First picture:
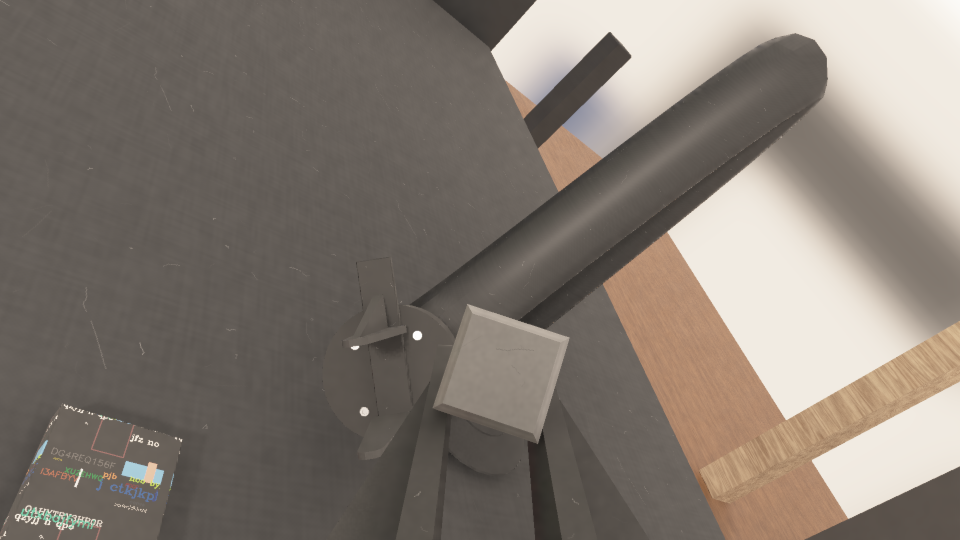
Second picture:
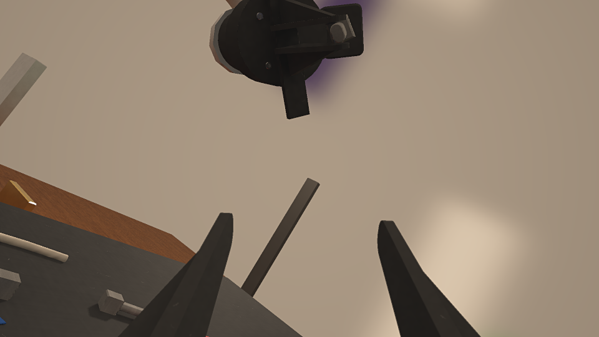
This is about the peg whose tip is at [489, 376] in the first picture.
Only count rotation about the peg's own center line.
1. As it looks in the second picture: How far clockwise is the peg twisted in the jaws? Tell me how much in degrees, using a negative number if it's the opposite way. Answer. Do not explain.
-15.5

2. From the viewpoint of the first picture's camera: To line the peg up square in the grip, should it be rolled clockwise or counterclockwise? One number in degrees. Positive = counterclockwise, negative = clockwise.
+15.5

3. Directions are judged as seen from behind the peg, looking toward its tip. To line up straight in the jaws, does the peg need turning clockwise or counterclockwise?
Counterclockwise

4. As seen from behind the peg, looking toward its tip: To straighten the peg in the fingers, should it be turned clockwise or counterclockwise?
Counterclockwise

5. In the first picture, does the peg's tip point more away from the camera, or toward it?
Away
